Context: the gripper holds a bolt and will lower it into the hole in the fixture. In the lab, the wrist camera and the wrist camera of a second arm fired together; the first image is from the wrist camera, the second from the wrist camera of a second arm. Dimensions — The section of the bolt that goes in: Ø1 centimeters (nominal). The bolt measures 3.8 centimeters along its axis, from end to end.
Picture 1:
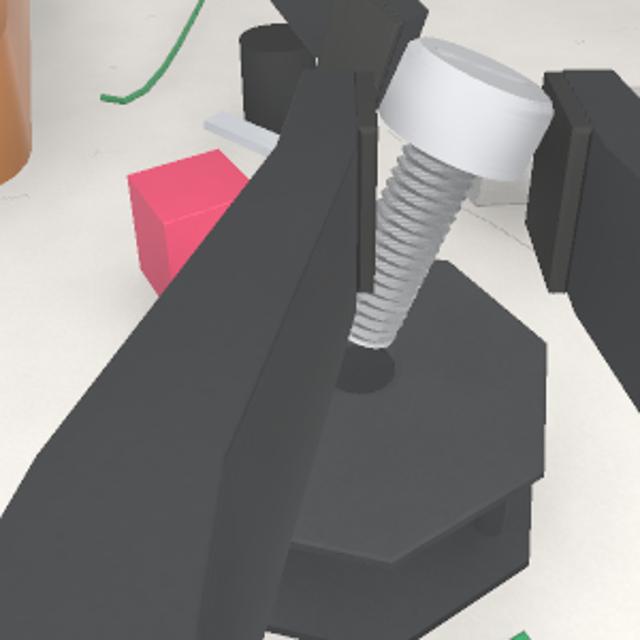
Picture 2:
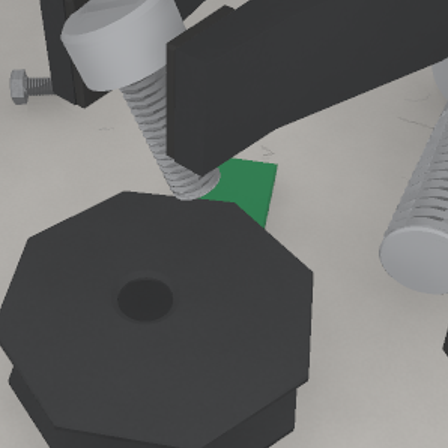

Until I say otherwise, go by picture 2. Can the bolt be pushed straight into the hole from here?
No. Tilt the bolt's upper end 23° to the right and 9° nearer to the camera, pivoting on its tip. Move the bolt 10 mm to the left and 11 mm nearer to the camera. Then push it straight in.
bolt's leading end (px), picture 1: [359, 325]
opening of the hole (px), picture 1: [359, 362]
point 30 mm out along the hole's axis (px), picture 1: [361, 205]
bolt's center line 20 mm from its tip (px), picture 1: [422, 196]
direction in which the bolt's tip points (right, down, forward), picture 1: [-0.39, 0.87, 0.30]
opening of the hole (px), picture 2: [145, 296]
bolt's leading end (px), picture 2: [196, 184]
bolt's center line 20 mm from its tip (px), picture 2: [154, 97]
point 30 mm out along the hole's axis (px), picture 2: [140, 189]
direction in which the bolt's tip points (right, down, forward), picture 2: [0.44, 0.70, 0.57]
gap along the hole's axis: 21 mm
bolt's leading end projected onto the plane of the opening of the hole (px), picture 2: [193, 256]
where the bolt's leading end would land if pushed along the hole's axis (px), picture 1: [357, 437]
